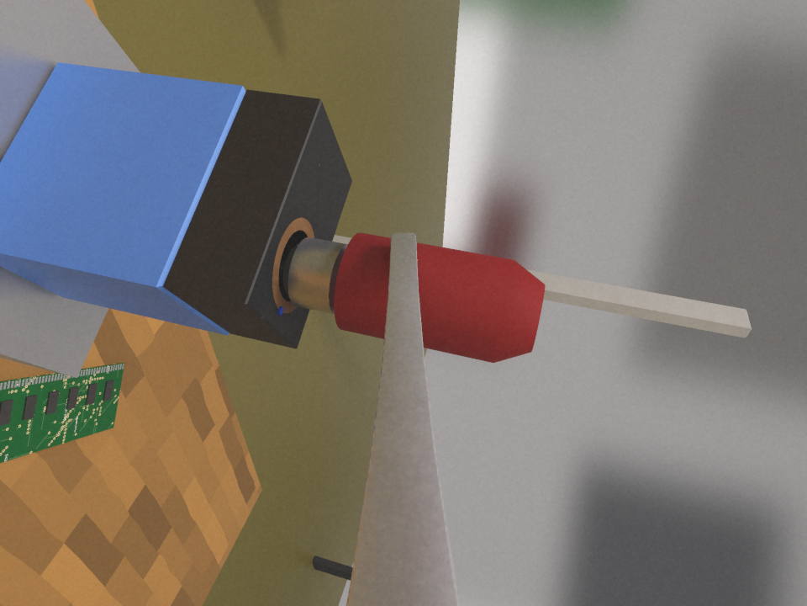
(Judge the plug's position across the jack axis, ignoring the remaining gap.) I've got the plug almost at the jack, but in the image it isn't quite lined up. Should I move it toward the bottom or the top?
top
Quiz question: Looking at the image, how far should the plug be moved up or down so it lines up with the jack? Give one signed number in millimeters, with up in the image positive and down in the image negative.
+1.0 mm
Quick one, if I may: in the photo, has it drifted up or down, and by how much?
Down, 1.0 mm
